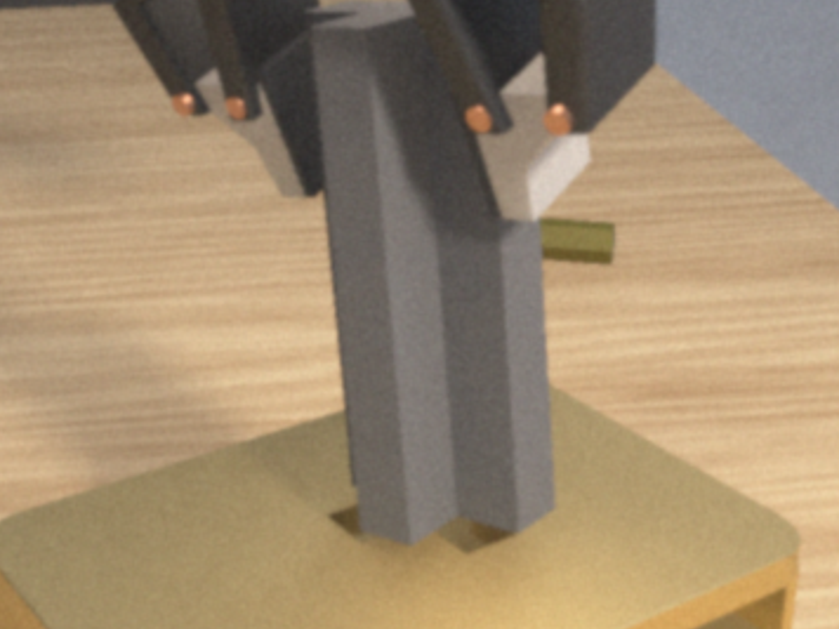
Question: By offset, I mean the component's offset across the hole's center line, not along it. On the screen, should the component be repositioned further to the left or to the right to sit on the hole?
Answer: It should be repositioned further to the left.

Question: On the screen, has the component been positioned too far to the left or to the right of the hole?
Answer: It has been positioned too far to the right.

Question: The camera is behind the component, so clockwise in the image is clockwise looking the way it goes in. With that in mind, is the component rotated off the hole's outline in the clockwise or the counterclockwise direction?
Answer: It's rotated off in the counterclockwise direction.

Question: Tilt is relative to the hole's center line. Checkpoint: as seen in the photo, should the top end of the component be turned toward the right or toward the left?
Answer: right

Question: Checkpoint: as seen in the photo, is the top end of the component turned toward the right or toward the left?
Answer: left

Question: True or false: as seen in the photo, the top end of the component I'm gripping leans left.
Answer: True

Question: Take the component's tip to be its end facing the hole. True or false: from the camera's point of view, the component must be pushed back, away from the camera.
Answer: True

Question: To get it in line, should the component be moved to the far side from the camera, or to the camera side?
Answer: To the far side from the camera, 6.1 mm.

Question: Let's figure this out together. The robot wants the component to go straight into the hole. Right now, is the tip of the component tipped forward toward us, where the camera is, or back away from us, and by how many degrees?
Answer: Forward toward us, 5 degrees.
